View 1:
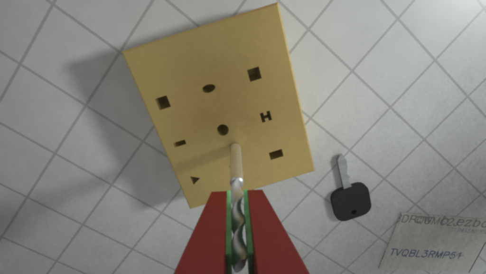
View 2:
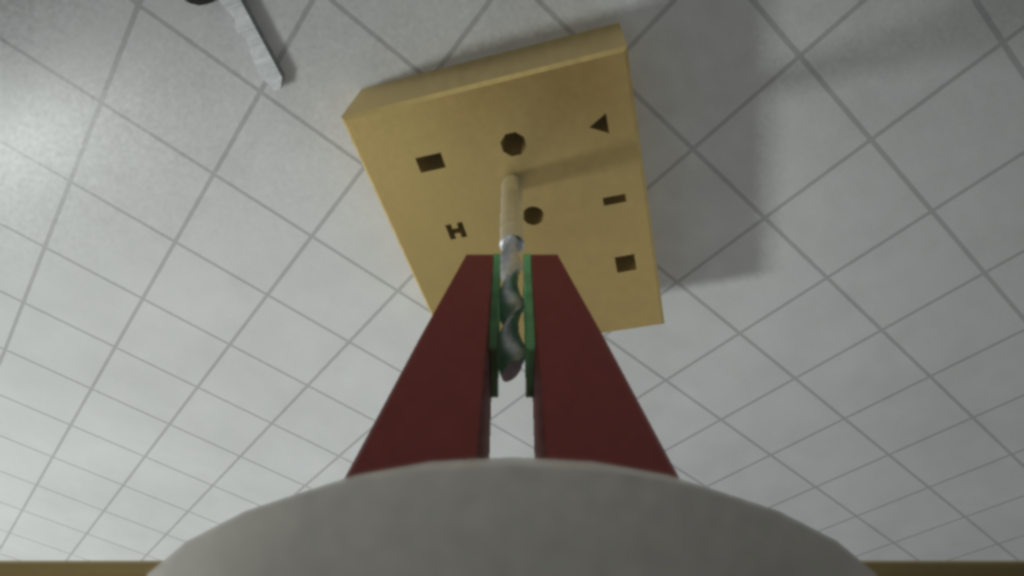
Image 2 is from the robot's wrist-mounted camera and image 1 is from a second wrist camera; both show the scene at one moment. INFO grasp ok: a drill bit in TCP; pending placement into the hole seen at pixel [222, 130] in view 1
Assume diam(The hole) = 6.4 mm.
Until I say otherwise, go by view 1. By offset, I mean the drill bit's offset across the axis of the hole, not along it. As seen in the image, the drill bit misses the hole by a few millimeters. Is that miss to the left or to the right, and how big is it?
To the right, 5.3 mm

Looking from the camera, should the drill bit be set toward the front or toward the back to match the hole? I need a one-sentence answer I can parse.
It should be set toward the front.

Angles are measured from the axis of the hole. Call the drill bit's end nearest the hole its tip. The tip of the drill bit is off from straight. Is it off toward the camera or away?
toward

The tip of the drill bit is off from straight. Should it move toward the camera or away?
away

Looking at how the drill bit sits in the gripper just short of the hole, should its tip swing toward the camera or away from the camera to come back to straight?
Its tip should swing 3.2° away from the camera.

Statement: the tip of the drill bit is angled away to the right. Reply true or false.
true
